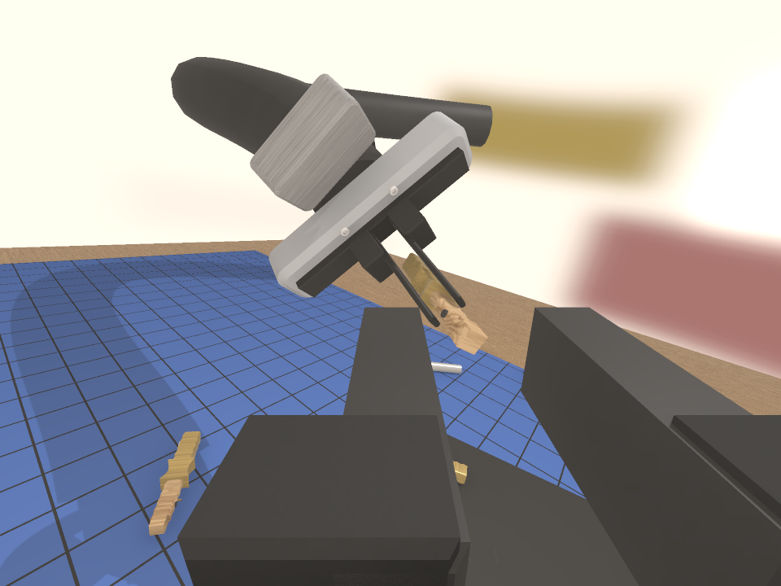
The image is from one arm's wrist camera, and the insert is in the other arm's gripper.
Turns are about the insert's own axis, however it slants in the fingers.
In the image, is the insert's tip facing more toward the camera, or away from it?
Toward

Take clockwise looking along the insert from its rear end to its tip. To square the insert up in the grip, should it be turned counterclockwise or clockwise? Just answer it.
Counterclockwise

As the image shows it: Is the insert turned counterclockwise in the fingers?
Yes
